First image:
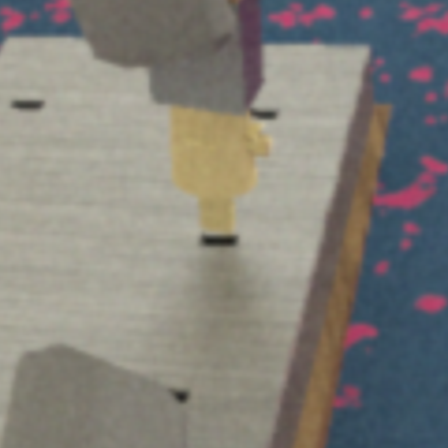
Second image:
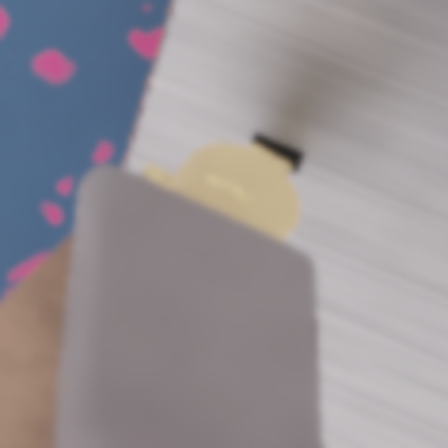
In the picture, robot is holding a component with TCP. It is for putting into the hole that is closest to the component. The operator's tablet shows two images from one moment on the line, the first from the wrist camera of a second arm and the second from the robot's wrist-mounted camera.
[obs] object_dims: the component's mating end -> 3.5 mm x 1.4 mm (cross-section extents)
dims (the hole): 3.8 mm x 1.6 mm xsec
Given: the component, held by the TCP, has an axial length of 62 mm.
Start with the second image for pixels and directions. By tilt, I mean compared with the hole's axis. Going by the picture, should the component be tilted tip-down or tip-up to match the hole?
tip-up
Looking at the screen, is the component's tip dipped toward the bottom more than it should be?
Yes
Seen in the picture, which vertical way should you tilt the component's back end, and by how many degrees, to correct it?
Down, 4.5°
